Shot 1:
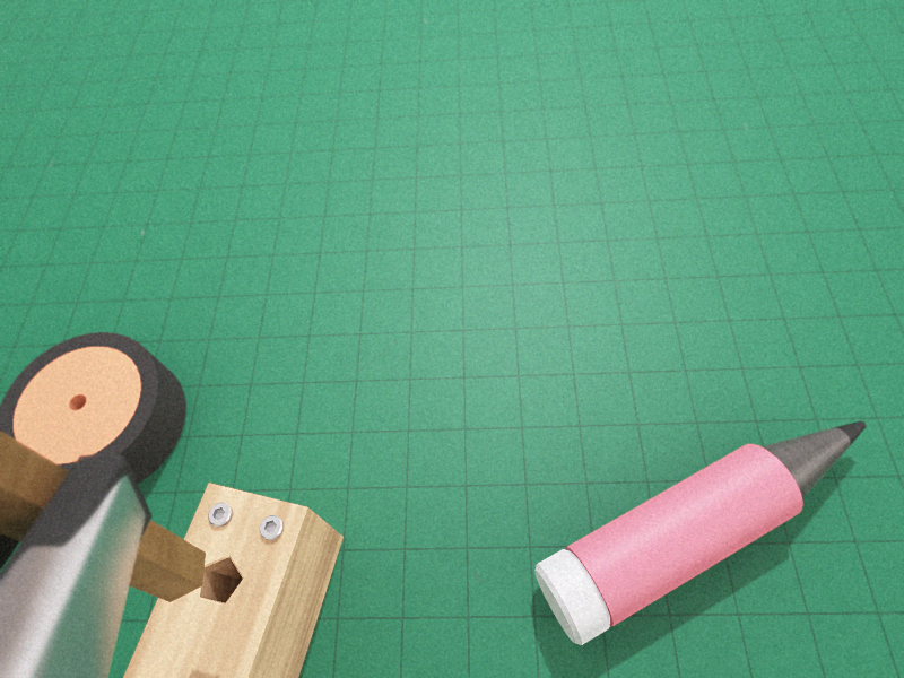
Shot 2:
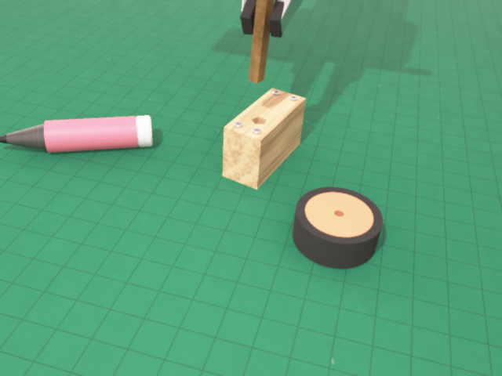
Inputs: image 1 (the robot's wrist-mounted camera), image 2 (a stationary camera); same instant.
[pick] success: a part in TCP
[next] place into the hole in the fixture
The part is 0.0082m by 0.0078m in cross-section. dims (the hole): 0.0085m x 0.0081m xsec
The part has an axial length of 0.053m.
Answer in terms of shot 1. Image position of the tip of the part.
(182, 573)
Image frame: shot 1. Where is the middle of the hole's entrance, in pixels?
(219, 580)
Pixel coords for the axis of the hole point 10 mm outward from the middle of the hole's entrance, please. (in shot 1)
(196, 573)
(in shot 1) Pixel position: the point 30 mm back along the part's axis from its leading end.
(52, 508)
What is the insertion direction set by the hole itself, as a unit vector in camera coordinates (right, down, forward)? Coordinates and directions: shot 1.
[0.06, 0.48, 0.88]
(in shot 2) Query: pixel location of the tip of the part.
(255, 78)
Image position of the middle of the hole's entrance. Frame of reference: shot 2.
(259, 120)
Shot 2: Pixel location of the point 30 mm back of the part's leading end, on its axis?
(261, 24)
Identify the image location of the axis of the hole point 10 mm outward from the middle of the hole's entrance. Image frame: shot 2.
(260, 103)
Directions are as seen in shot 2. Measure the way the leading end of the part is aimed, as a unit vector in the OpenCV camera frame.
[-0.09, 0.70, 0.70]
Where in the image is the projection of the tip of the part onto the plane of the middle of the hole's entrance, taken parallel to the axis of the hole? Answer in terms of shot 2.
(253, 117)
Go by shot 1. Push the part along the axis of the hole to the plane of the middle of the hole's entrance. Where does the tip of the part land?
(238, 589)
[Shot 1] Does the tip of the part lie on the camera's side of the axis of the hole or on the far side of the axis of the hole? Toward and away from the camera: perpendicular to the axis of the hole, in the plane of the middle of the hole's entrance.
Camera's side
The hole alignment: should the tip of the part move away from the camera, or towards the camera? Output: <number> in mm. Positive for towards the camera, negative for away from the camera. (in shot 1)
-4.2
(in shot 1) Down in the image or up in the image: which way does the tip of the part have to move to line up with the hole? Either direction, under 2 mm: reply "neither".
neither
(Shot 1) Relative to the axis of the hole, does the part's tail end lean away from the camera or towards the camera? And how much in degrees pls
Away, 5.2°
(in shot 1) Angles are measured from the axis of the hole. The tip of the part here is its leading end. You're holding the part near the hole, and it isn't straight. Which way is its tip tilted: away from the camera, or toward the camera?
toward
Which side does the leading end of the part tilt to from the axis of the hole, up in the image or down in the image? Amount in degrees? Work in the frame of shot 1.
Down, 5.1°
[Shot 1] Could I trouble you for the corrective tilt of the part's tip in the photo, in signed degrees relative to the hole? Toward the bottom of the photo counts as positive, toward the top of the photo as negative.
-5.1°
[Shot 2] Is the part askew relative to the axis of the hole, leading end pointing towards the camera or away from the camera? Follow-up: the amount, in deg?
Away, 7.0°
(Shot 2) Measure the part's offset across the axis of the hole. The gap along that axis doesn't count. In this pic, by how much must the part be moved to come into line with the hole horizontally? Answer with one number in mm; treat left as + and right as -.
-3.5 mm
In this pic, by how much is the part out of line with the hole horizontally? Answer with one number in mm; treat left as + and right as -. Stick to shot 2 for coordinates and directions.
+3.5 mm
